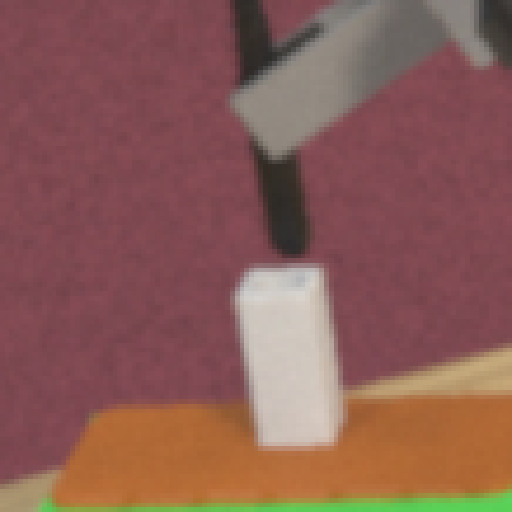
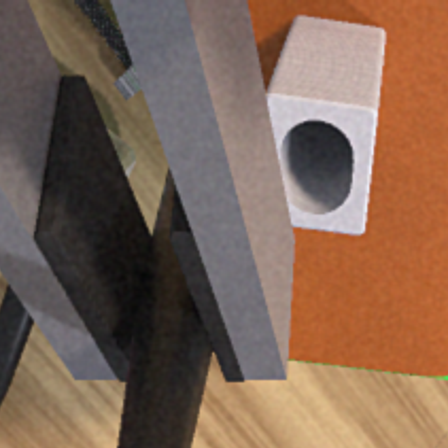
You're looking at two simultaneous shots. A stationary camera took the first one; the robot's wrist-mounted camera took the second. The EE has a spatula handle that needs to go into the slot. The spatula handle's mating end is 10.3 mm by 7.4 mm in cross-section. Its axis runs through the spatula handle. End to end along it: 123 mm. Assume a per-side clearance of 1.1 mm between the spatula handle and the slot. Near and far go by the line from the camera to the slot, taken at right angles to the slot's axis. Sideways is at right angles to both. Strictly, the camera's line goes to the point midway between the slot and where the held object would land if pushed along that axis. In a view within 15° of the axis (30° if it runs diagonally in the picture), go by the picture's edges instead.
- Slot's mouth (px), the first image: (278, 281)
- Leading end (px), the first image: (293, 254)
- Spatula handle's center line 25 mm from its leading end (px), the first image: (275, 157)
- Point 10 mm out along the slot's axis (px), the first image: (272, 240)
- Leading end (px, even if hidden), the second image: (207, 150)
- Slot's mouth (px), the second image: (316, 168)
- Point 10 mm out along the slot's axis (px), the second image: (309, 199)
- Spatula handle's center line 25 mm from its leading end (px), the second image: (191, 237)
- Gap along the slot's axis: 0 mm
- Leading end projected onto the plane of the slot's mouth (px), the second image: (207, 149)
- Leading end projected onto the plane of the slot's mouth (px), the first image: (293, 255)
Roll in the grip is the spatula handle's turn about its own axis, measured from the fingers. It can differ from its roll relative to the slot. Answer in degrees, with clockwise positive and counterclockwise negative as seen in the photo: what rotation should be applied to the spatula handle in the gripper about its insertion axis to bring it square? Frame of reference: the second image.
-8°
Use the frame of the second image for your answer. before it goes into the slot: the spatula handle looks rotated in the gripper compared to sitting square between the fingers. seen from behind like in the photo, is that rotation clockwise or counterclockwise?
clockwise
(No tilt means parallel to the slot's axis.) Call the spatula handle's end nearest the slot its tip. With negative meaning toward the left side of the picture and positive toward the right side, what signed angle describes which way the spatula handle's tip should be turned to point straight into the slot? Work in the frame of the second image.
+5°
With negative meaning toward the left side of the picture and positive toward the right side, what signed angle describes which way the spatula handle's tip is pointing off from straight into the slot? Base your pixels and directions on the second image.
-5°
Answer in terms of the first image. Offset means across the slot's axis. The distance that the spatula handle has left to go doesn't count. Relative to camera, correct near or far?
Near
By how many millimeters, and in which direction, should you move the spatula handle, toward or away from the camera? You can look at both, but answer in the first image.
13 mm toward the camera
